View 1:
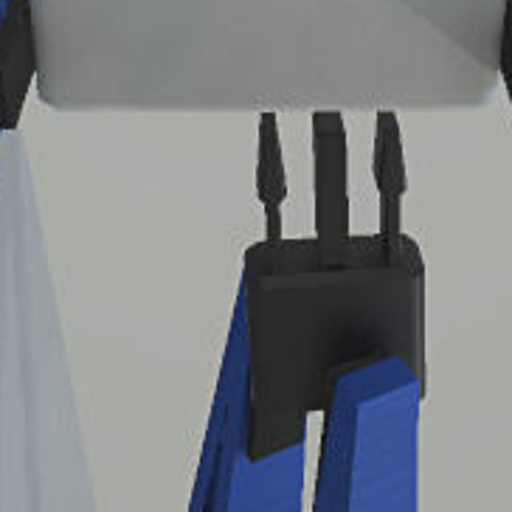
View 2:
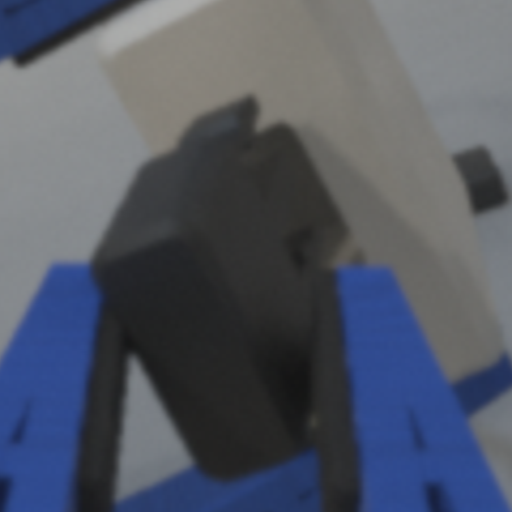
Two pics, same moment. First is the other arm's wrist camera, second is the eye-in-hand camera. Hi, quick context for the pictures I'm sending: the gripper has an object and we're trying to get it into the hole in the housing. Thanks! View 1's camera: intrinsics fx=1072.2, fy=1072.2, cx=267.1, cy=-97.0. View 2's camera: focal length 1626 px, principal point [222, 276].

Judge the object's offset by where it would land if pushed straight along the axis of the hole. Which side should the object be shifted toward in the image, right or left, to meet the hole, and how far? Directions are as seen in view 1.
Left, 7.0 mm

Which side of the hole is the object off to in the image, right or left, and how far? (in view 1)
Right, 7.0 mm

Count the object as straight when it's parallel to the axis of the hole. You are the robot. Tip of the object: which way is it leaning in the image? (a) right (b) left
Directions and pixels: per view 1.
b

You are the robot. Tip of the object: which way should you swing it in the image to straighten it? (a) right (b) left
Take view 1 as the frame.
a

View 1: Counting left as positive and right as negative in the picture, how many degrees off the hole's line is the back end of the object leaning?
-3°

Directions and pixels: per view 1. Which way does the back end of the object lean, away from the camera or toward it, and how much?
Toward the camera, 5 degrees.
